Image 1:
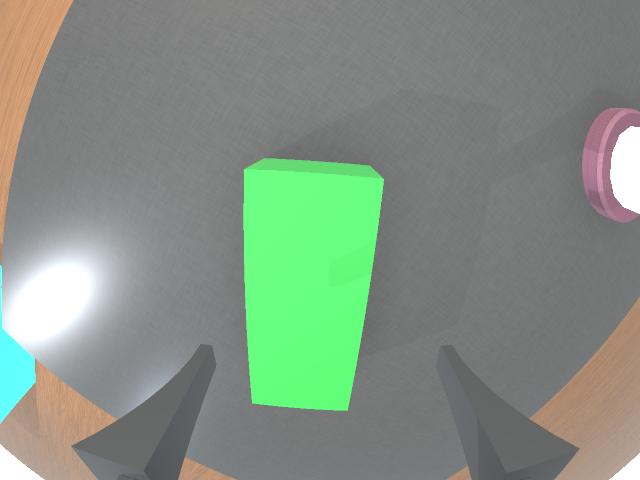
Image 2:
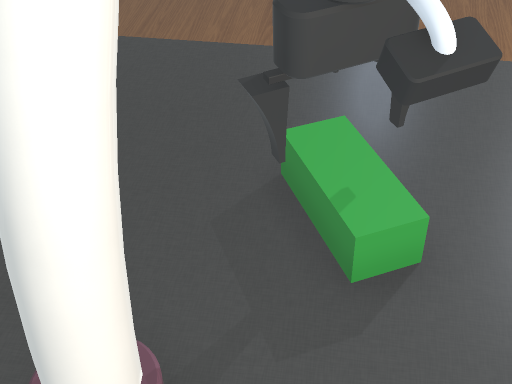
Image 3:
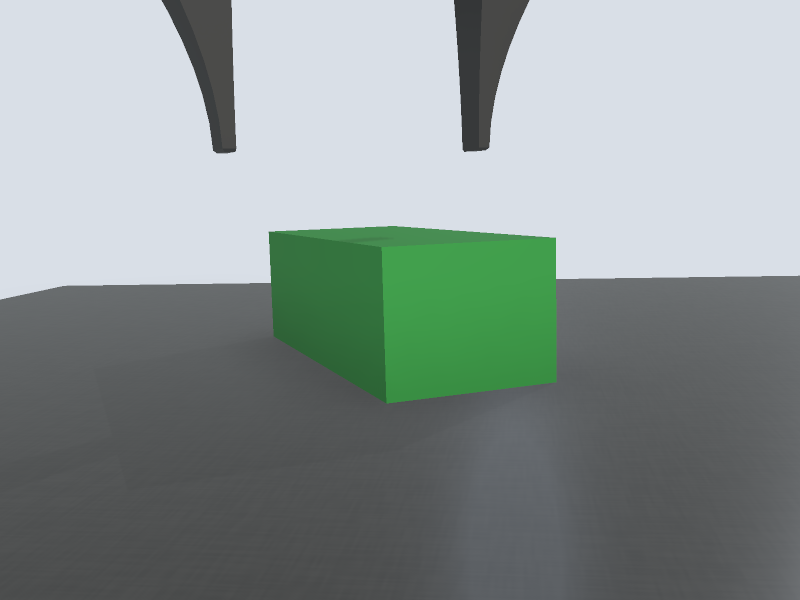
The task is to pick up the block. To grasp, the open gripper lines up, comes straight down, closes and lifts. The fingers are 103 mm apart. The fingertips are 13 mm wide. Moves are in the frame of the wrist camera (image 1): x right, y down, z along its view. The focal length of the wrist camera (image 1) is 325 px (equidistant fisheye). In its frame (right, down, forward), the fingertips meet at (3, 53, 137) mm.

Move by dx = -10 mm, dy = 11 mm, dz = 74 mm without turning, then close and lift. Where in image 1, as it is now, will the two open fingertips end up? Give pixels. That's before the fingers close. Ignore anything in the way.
(234, 333) and (385, 334)

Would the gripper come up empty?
No

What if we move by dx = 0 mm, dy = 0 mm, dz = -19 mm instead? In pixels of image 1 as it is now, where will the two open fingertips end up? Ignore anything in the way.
(200, 370) and (453, 370)

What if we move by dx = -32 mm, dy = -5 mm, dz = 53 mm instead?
(191, 316) and (356, 320)

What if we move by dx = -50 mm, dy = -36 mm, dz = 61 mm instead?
(170, 266) and (327, 268)

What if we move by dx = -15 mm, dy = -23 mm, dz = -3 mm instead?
(177, 306) and (411, 310)

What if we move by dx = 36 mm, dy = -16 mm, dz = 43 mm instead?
(297, 305) and (469, 302)

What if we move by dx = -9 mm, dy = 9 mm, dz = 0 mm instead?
(197, 370) and (417, 374)

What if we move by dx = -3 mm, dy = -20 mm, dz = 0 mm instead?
(206, 312) and (435, 313)

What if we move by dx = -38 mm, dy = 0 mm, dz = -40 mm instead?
(97, 375) and (369, 402)
